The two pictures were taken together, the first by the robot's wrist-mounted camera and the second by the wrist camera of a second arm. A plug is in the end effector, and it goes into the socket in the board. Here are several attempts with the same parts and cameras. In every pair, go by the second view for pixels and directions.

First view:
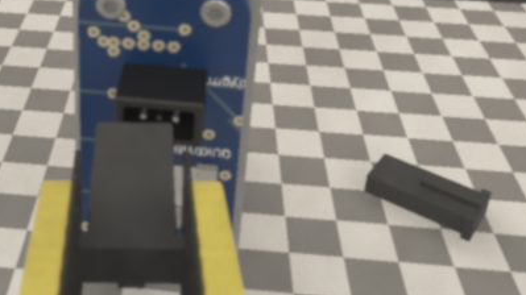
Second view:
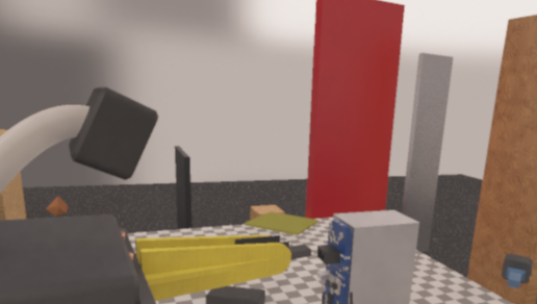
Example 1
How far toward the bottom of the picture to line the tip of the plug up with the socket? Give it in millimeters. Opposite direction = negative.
+4.1

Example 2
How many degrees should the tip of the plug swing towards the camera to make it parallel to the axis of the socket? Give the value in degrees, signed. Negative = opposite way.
+5.4

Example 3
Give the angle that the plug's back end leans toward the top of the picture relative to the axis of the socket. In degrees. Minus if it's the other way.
-4.5

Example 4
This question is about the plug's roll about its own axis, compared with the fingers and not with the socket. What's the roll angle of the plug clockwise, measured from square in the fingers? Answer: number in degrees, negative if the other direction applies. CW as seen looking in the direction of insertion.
-0.3

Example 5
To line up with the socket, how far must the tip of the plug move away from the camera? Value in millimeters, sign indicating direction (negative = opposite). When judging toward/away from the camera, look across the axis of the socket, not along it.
-1.2
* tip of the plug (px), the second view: (307, 249)
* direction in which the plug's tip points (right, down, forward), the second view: [0.86, -0.12, 0.50]

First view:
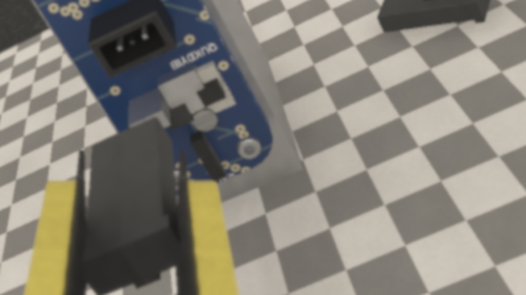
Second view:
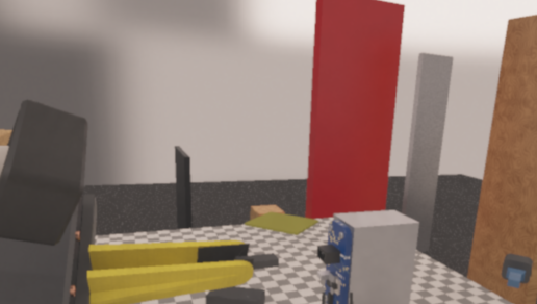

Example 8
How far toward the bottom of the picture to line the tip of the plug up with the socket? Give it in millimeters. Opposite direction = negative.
+0.1

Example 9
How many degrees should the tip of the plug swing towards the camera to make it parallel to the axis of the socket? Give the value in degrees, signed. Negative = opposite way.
+0.4

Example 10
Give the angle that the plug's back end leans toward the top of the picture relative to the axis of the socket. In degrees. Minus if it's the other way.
-0.2

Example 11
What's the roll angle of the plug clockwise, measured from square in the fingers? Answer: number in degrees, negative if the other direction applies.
-28.2

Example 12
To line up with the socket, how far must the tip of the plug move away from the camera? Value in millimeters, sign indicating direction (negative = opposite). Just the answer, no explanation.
0.0
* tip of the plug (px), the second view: (276, 259)
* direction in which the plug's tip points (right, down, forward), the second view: [0.91, -0.05, 0.42]

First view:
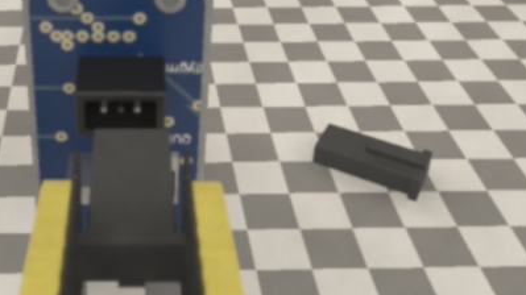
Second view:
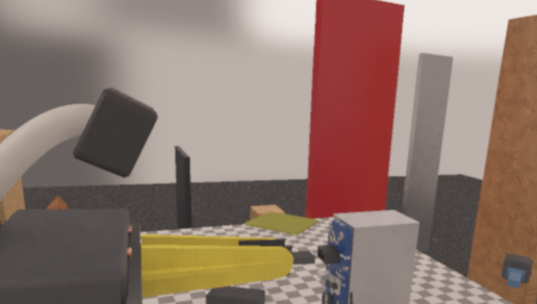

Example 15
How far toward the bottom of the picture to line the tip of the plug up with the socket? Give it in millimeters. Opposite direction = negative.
-0.7

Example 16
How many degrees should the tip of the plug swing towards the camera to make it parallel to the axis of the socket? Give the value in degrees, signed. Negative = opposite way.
+1.4

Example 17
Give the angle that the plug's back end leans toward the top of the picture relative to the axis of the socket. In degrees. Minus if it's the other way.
+2.6

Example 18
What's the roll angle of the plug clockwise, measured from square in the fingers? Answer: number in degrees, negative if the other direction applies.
0.0

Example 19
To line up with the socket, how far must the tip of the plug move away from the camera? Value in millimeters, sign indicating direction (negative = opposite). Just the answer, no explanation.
+1.6
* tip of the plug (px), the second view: (312, 257)
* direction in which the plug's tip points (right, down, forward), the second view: [0.90, 0.00, 0.43]

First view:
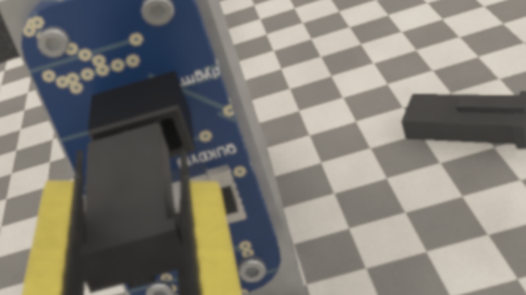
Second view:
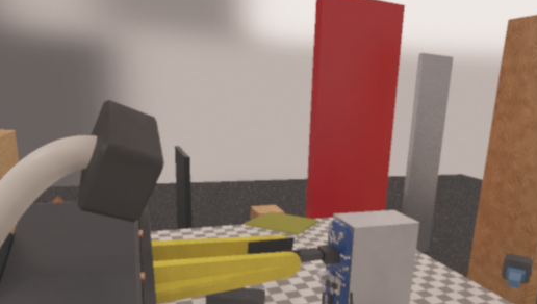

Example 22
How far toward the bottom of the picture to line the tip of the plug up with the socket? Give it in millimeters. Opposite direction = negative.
+1.0

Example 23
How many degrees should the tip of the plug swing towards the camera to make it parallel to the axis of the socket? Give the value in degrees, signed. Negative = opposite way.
+2.0

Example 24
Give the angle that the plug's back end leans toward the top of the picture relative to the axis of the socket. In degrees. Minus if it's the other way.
-0.7

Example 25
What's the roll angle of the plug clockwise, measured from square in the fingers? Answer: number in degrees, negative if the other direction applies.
-18.3

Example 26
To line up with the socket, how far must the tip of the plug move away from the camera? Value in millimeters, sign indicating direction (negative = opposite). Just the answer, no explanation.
-1.7
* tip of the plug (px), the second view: (319, 253)
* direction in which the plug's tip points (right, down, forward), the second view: [0.89, -0.06, 0.45]
